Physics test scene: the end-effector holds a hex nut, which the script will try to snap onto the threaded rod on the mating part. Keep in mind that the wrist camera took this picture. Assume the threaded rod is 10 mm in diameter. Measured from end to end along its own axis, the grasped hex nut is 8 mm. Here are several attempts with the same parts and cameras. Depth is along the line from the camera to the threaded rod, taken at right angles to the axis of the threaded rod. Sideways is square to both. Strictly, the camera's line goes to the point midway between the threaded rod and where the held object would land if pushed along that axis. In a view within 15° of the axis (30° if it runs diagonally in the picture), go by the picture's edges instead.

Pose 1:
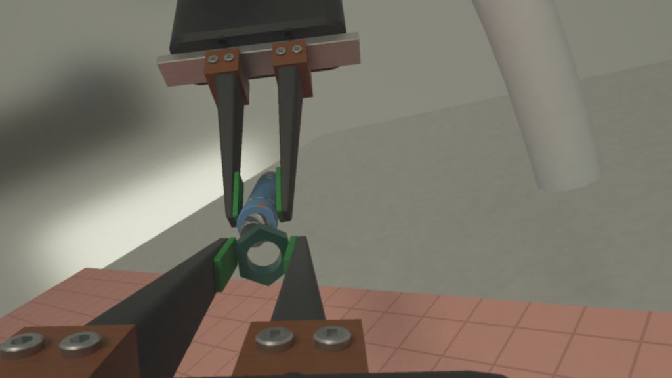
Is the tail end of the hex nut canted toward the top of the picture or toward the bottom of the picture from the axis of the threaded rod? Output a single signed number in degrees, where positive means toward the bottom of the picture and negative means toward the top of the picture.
0

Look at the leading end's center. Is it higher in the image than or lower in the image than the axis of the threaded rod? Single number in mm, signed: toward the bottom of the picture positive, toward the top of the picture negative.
0

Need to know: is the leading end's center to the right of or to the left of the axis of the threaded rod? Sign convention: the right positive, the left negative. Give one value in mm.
+5

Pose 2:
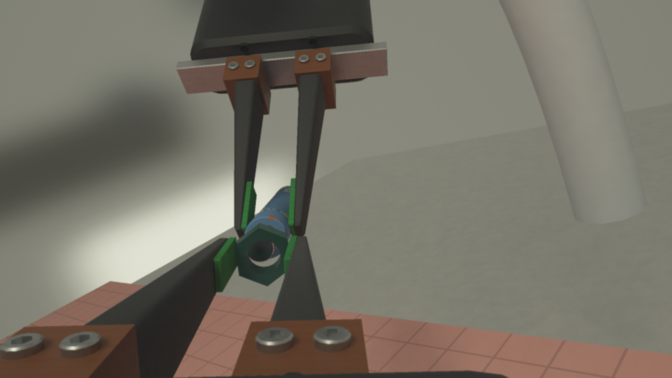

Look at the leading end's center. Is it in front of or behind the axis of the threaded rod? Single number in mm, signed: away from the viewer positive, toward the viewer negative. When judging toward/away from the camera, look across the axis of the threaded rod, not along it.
-1

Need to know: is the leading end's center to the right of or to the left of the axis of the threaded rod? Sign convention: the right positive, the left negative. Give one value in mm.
+2

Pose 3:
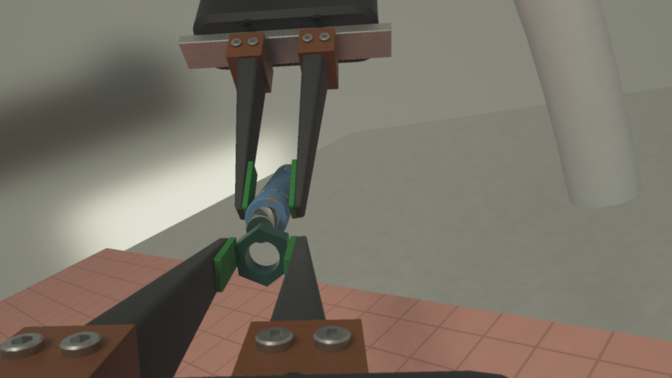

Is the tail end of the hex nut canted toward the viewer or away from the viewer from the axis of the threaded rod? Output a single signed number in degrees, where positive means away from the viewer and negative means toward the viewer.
0

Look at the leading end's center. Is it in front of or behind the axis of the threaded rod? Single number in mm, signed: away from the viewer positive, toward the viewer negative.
+3

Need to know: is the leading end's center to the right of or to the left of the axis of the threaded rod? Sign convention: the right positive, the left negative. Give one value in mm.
+5

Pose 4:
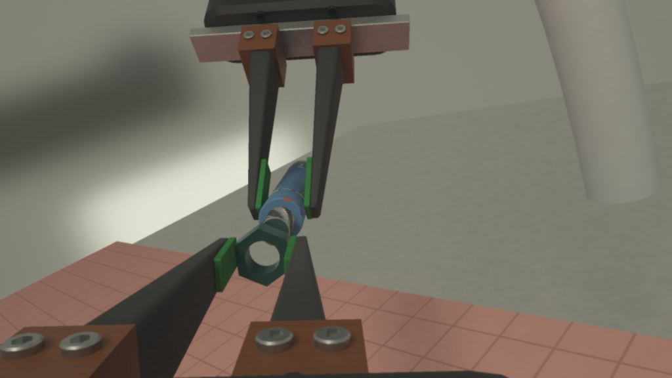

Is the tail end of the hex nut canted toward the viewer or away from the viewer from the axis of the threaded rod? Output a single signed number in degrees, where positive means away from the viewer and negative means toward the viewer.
-1

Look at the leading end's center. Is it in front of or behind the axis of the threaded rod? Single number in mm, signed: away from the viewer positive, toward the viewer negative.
+6

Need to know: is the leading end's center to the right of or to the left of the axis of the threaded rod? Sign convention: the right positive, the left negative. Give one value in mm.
0
